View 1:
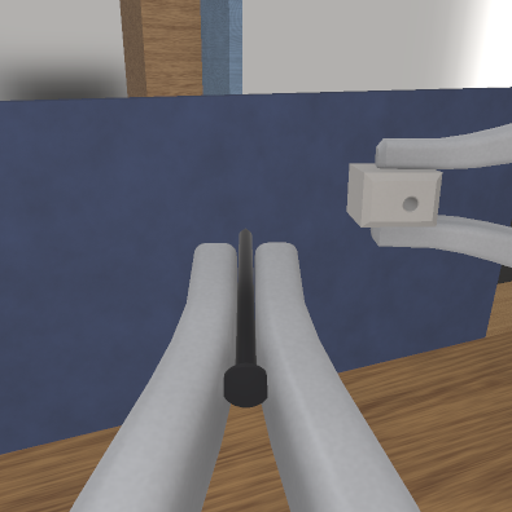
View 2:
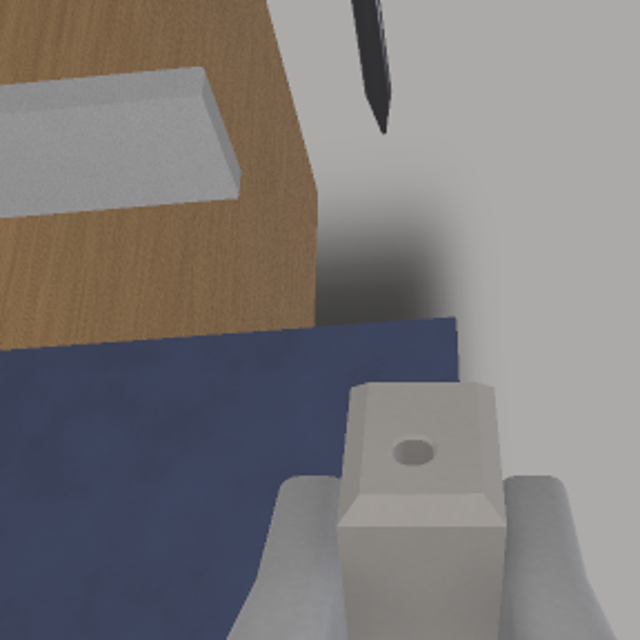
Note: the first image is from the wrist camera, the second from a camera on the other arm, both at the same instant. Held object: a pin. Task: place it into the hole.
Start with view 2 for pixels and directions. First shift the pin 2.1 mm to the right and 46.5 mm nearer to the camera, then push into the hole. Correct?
No. Swing the pin's rear end 6° to the right, pivoting on its tip. Then make that move, and push it straight in.
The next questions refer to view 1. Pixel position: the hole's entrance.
[411, 204]
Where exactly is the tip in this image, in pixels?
[245, 229]
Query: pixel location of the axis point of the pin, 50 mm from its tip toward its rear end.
[245, 323]
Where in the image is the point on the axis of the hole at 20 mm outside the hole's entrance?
[435, 219]
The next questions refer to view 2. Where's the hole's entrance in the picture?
[413, 449]
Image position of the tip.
[384, 134]
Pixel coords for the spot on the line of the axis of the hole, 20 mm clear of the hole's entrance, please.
[409, 254]
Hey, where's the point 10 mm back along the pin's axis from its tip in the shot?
[371, 45]
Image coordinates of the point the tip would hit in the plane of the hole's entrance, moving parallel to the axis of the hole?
[387, 229]
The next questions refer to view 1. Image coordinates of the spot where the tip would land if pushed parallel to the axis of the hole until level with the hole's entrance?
[245, 219]
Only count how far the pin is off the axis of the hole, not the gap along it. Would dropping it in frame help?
No
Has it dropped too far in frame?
Yes
